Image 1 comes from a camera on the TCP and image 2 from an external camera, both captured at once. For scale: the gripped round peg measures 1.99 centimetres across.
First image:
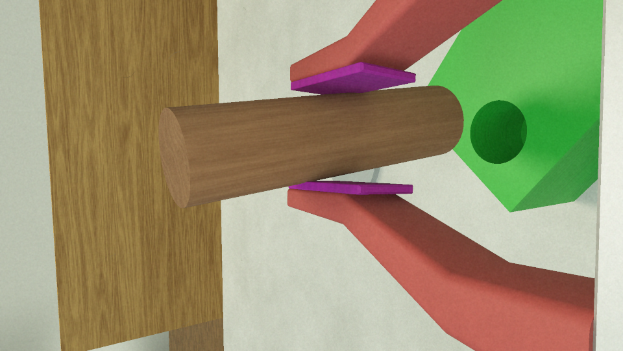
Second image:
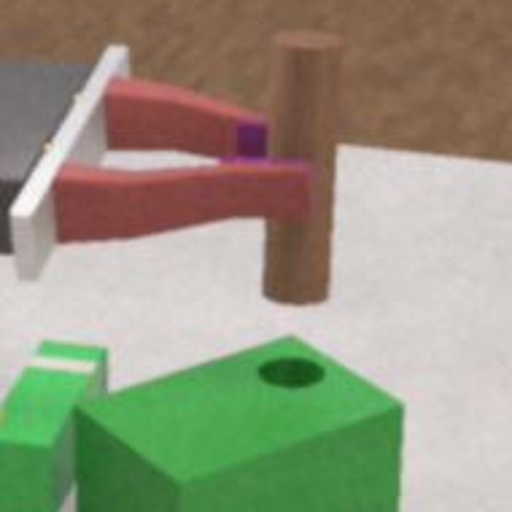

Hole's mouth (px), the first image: [496, 132]
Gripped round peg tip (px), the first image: [434, 120]
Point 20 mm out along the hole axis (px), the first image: [455, 132]
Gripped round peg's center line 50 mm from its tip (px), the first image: [283, 142]
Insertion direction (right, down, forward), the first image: [0.84, -0.06, 0.54]
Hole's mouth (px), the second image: [291, 372]
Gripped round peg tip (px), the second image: [295, 294]
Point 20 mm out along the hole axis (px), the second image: [293, 311]
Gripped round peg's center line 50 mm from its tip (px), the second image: [303, 127]
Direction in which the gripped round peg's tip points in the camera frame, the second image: [-0.03, 0.94, 0.35]
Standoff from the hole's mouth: 27 mm
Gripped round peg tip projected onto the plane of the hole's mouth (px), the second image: [293, 378]
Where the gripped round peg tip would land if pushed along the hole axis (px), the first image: [493, 121]
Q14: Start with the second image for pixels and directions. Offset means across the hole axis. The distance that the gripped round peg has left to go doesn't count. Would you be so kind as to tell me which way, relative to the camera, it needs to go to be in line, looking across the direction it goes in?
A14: Away from the camera
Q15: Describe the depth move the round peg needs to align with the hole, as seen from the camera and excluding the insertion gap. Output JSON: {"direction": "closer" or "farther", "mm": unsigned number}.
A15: {"direction": "farther", "mm": 4}
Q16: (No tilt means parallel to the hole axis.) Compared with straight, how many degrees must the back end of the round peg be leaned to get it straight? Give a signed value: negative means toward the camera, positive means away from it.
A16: -6°
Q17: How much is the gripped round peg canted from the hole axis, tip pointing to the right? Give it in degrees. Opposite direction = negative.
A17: -1
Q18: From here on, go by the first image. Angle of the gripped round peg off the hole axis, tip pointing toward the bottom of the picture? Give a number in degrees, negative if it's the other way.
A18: -6
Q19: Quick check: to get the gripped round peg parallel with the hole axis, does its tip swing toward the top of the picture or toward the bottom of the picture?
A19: Down
